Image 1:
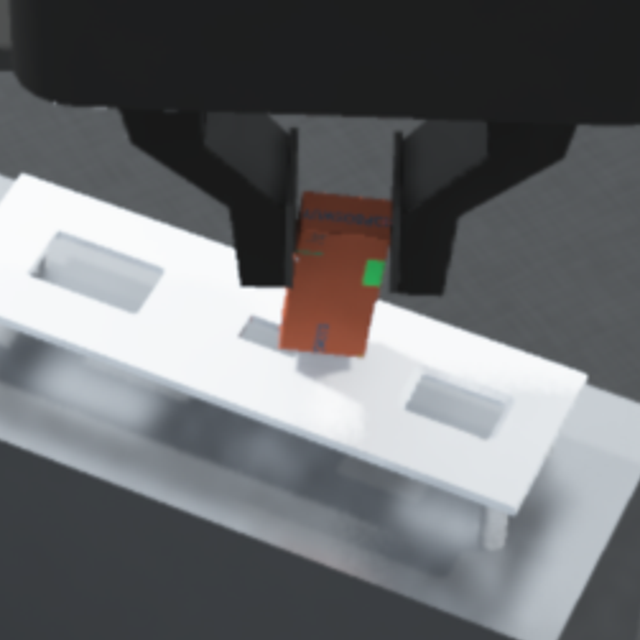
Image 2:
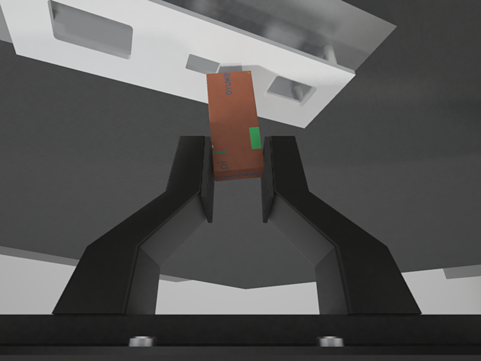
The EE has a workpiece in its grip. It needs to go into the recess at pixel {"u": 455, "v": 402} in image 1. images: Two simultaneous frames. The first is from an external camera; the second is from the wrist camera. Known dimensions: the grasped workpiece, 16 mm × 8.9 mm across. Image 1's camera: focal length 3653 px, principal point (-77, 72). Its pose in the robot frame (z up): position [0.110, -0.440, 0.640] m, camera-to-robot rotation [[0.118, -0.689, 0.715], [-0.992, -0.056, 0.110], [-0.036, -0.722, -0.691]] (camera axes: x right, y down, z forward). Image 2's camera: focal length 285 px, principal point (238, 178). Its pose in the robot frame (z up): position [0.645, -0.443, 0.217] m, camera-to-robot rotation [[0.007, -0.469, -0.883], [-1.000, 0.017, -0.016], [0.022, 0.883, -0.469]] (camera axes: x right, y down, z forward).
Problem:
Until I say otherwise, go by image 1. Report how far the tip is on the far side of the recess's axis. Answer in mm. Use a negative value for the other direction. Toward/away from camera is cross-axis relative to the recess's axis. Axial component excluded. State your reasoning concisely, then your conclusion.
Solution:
Image 1: tip at (322, 334), recess at (455, 402)
Image 2: tip at (228, 80), recess at (289, 92)
Let g be the gap along the axis, d the offset away from image 1's camera, and s the offset to the right in image 1
s ≈ -25.1 mm
In image 1 it looks 9.8 mm out along the axis: 0.66 g + 0.75 d + 0.02 s = 9.8
In image 2 it looks -8.5 mm out along the axis: 0.72 g - 0.66 d + 0.2 s = -8.5
Solving: g = 4.3 mm, d = 10.0 mm
Answer: 10.0
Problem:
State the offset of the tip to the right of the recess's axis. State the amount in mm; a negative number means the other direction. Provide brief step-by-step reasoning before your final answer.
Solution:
Tip at (322, 334), recess at (455, 402)
Gap along the axis ≈ 4.4 mm
Pushed straight in, it lands at (321, 350)
Its miss has a component of 137.0 px to the left
Scale that way ≈ 5.46 px/mm
Offset = 137.0 / 5.46 = 25.1 mm
Answer: -25.1
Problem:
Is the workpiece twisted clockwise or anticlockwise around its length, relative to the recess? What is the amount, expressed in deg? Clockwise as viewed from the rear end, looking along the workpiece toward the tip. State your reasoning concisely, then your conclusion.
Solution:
Across its tip, its midline runs from (279, 329) to (365, 339)
Matched to the recess, that would run from (283, 316) to (362, 352)
So it's rolled about 22° anticlockwise
Answer: 22 degrees anticlockwise
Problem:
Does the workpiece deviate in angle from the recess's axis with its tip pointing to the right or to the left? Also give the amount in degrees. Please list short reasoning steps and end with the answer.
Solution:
Tip at (322, 334)
30 mm back along its center line: (341, 239)
If it were straight, that would be at (329, 222)
The difference has a component of 14.1 px to the right
At about 5.62 px/mm, that's 14.1 / 5.62 = 2.5 mm
Its rear end leans asin(2.5 / 30) = 5° that way, so its tip points to the left
Answer: 5 degrees left
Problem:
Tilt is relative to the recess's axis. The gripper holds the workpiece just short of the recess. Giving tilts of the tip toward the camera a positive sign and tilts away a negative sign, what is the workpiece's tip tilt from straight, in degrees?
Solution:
-7°
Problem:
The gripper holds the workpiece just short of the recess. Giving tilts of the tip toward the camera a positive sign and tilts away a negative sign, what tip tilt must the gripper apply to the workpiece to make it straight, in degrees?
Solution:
+7°
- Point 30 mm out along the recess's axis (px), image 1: (465, 290)
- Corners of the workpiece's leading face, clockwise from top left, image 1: (280, 310), (366, 319), (364, 358), (278, 349)
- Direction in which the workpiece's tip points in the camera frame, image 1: [-0.03, 0.62, 0.78]
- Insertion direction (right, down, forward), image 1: [0.04, 0.72, 0.69]
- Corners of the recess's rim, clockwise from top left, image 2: (277, 77), (314, 89), (300, 105), (265, 94)
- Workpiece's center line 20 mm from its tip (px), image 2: (234, 127)
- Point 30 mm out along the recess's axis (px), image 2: (298, 153)
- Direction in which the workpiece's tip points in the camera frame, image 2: [-0.10, -0.93, 0.35]
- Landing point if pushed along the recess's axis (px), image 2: (228, 71)
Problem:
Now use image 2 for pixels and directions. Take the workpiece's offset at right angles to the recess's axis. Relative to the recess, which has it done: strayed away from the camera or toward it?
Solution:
toward
